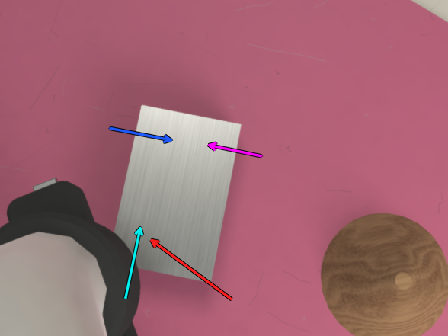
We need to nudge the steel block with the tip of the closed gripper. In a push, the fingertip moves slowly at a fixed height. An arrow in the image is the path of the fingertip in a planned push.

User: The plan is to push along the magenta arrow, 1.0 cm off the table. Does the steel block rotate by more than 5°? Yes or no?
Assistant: Yes
